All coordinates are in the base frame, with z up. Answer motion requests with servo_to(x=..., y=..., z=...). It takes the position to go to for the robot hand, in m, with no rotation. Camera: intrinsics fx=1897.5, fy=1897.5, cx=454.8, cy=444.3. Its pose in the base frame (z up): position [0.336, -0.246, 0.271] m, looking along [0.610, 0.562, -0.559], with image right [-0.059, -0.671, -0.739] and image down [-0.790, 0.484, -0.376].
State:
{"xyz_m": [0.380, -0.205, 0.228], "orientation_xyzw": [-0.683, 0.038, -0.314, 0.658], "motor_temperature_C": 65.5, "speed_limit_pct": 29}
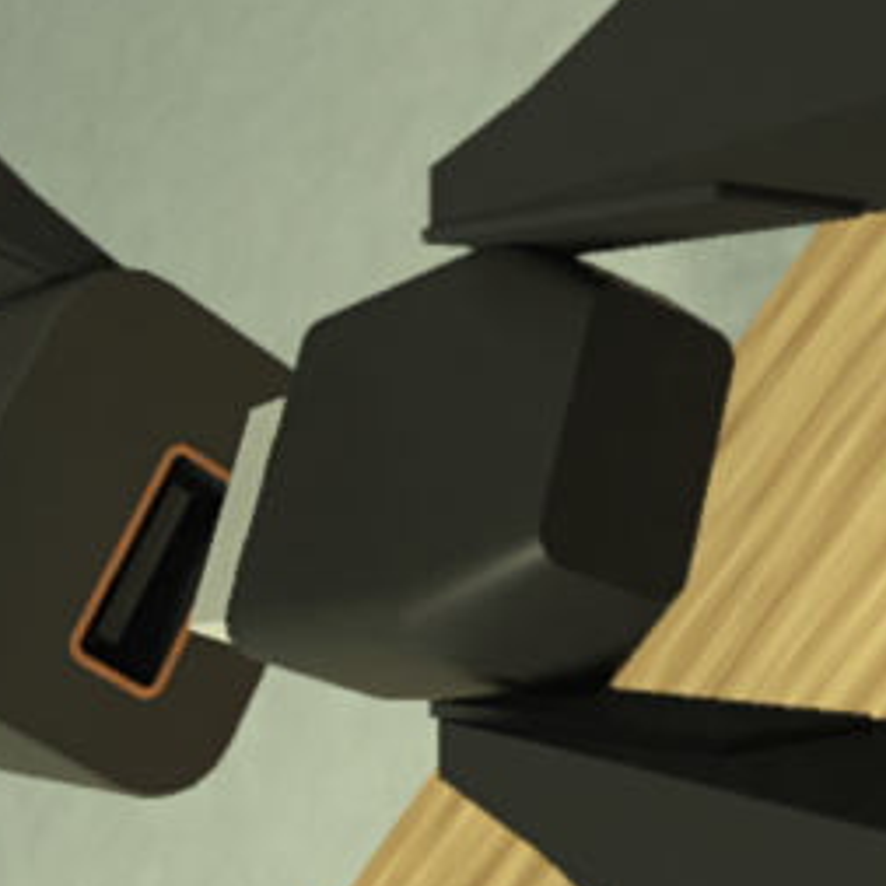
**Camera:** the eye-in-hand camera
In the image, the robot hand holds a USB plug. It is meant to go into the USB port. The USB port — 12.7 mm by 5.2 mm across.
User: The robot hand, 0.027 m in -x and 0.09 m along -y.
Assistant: servo_to(x=0.353, y=-0.295, z=0.228)
